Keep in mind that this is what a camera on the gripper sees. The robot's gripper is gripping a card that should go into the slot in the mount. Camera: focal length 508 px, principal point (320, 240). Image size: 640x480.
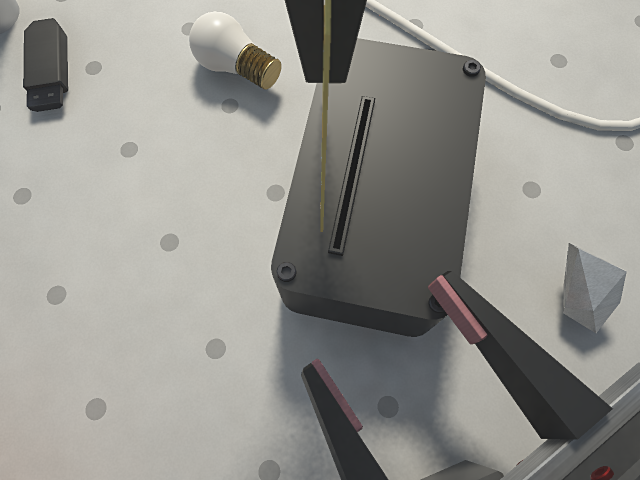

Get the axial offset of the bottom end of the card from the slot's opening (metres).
0.0036 m
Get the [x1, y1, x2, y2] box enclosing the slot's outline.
[332, 99, 371, 248]
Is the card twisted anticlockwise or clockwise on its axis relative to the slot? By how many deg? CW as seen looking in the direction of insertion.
anticlockwise, 11.1 degrees
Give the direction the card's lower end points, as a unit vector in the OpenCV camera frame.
[-0.01, 0.32, 0.95]
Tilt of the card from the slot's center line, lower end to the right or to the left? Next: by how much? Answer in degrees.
left, 1.2 degrees
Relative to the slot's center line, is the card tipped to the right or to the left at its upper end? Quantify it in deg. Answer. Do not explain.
right, 1.2 degrees
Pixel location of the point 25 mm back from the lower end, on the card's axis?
(324, 110)
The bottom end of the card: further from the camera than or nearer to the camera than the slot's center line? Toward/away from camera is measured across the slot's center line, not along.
further
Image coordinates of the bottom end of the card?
(322, 153)
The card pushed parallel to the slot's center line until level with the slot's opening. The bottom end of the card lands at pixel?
(323, 159)
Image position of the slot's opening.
(353, 170)
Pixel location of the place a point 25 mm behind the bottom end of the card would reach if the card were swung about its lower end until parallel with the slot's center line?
(322, 110)
